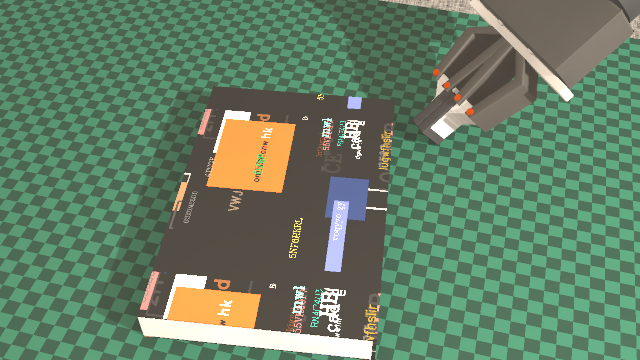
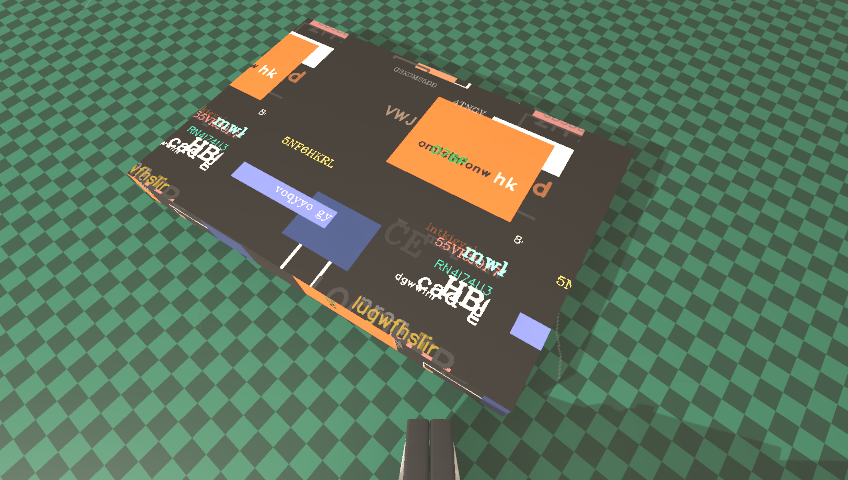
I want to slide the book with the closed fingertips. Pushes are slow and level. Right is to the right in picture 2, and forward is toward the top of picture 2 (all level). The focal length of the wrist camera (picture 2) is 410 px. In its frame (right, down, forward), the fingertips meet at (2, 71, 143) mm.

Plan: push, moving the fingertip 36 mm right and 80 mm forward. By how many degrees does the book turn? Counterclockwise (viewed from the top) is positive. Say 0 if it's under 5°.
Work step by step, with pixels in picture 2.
The push goes from (429, 443) to (509, 240).
In picture 2, it goes mostly up.
The center of mass is at (385, 175).
The push's line passes right of the center of mass.
Pushing up, right of the center of mass, turns it counterclockwise.
Answer: 28

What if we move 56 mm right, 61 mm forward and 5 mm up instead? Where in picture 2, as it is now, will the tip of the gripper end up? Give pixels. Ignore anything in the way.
(567, 274)

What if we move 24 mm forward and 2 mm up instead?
(429, 372)
